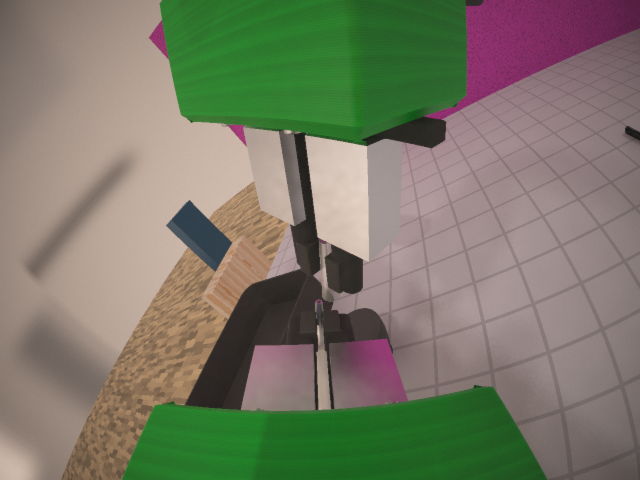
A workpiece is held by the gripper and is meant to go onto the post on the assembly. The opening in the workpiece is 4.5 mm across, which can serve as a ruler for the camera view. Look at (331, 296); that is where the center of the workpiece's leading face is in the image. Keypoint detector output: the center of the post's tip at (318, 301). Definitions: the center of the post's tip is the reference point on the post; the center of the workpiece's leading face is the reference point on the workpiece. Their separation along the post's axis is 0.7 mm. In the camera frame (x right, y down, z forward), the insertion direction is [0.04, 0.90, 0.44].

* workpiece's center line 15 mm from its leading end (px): (330, 270)
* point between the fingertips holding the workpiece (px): (328, 274)
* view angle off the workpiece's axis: 52°
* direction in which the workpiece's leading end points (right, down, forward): [0.06, 0.89, 0.45]
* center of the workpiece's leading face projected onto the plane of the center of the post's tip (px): (332, 297)
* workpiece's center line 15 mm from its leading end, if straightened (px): (331, 269)
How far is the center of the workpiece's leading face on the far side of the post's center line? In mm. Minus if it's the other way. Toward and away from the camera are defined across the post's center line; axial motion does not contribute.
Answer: 3
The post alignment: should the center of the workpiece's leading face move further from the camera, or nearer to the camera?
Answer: nearer
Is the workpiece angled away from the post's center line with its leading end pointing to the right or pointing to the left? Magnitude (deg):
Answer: 1° right
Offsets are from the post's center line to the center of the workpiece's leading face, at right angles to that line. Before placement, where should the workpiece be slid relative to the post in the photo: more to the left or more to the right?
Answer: It should be slid more to the left.
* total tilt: 1°
